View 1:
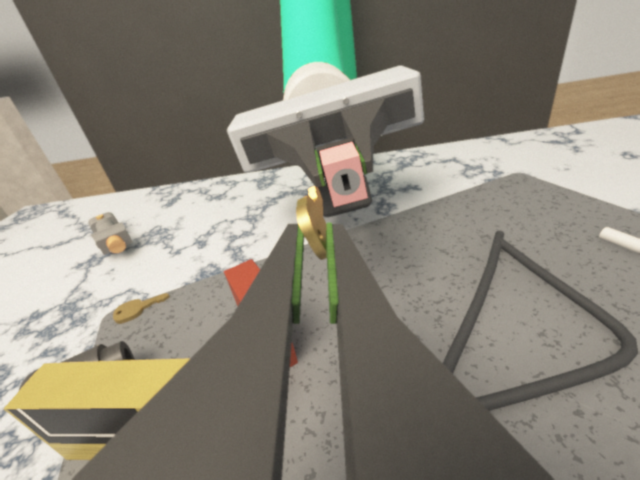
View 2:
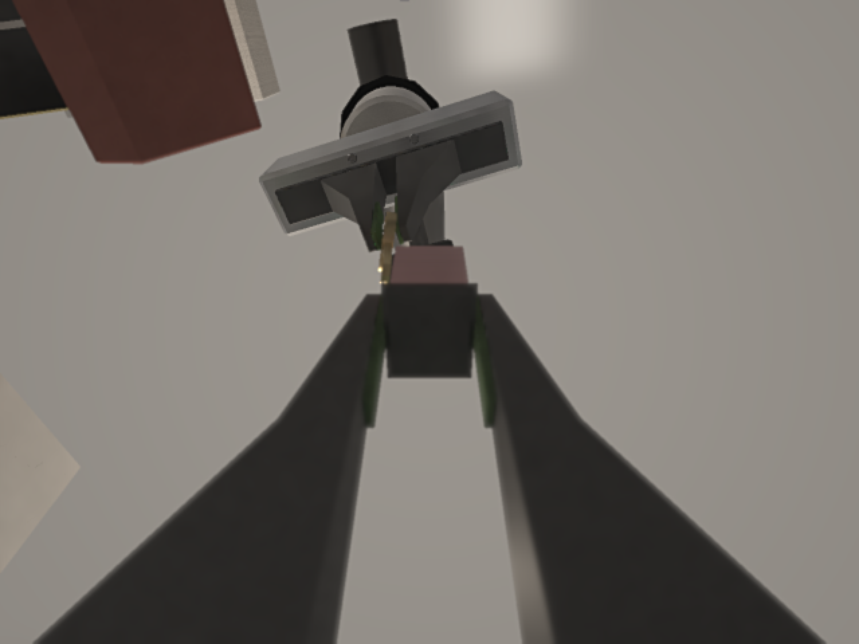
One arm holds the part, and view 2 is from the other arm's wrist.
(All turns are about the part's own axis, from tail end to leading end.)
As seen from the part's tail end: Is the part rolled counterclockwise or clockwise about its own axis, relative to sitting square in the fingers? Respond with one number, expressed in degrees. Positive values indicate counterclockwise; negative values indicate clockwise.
27
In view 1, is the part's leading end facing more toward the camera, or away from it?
Away
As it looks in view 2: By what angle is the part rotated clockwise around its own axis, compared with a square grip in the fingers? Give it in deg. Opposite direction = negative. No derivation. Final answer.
27
